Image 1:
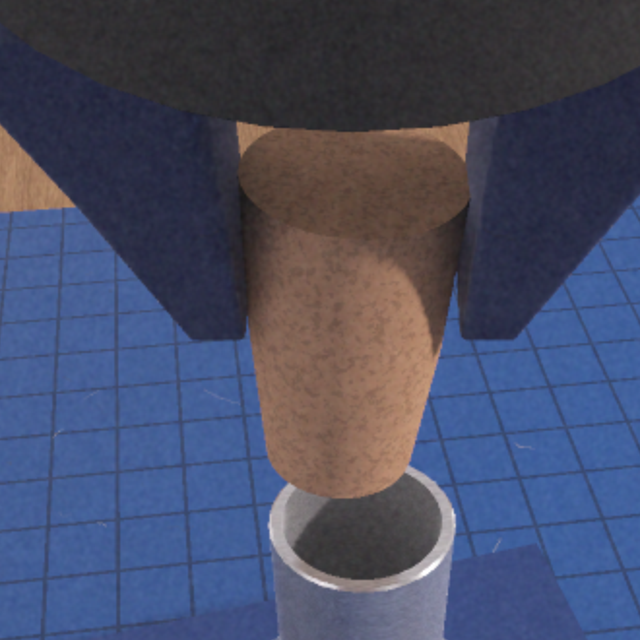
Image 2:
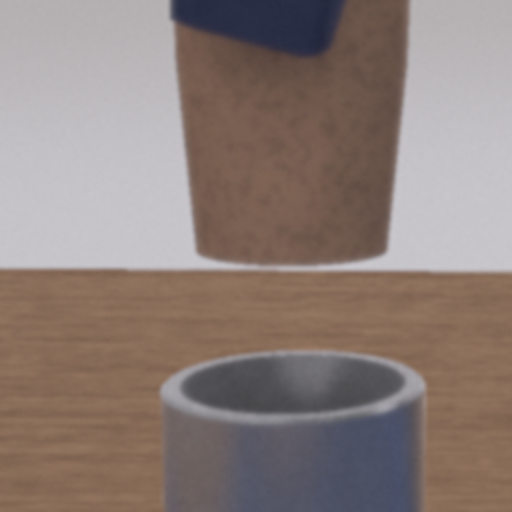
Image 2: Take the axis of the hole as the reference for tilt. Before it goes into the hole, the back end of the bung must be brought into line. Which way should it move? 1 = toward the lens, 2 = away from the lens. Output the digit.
1
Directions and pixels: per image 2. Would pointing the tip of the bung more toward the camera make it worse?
Yes
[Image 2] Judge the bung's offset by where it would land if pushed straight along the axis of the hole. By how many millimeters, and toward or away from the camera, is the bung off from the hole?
3.5 mm toward the camera.
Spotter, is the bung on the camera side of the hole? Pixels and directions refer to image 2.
Yes
